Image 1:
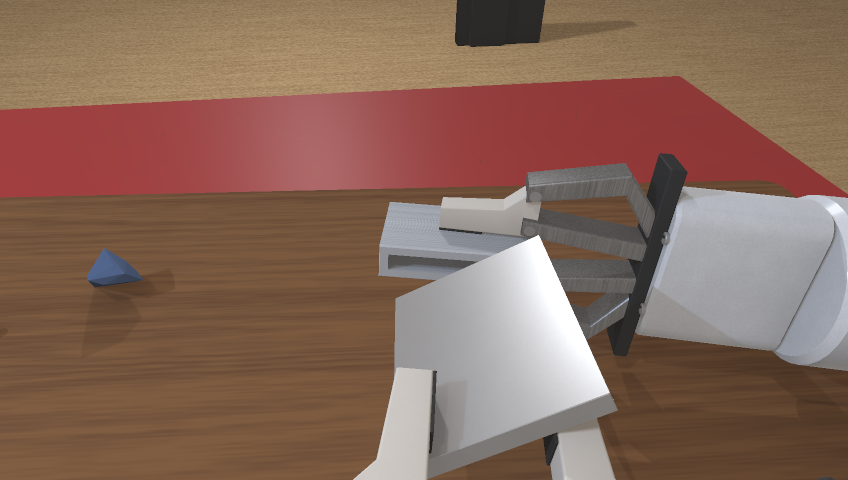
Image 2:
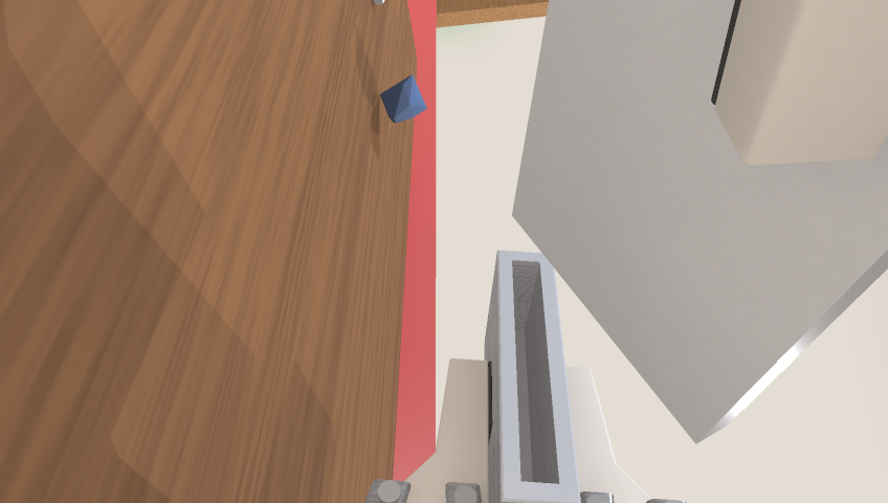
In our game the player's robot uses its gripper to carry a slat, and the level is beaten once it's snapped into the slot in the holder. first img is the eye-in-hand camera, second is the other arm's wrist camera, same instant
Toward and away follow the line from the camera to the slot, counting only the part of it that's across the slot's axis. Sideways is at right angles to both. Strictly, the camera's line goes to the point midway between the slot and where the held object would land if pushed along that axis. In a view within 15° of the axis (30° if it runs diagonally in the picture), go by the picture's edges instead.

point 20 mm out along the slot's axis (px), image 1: (459, 297)
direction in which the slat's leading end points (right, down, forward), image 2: [-0.03, 0.64, 0.77]
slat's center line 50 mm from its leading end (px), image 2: (706, 70)
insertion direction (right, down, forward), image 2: [-0.03, 0.70, 0.71]
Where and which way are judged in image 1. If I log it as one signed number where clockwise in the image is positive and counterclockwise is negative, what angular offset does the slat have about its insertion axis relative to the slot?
-30.7°
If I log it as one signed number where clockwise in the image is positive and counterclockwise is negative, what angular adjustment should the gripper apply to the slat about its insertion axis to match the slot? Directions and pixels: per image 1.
30.7°
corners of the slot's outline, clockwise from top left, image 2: (512, 260), (539, 261), (559, 484), (521, 481)
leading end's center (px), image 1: (468, 274)
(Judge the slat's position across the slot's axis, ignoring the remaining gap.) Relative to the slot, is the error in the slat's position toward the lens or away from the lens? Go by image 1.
Toward the lens
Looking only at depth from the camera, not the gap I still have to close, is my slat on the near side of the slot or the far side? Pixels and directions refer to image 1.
It's on the near side.
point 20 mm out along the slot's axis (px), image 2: (547, 293)
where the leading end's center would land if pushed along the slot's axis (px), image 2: (581, 366)
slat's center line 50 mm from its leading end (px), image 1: (488, 376)
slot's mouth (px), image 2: (531, 353)
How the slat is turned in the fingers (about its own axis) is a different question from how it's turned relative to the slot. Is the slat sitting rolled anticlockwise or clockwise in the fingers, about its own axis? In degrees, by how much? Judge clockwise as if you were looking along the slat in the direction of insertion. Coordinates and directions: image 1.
anticlockwise, 30.7°
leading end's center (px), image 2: (603, 307)
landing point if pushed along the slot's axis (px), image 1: (467, 245)
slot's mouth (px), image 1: (458, 267)
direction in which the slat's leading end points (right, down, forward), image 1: [-0.04, -0.50, 0.86]
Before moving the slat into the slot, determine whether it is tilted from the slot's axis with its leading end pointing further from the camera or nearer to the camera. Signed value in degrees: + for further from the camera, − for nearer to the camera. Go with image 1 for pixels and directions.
-0.7
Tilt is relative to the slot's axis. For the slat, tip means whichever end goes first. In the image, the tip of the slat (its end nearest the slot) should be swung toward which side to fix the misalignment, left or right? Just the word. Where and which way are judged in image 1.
right
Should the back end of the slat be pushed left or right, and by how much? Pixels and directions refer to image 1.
Left, 4.9°
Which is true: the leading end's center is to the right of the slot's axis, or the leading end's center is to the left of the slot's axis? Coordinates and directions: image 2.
right
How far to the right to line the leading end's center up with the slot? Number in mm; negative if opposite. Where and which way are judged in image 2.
-10.7
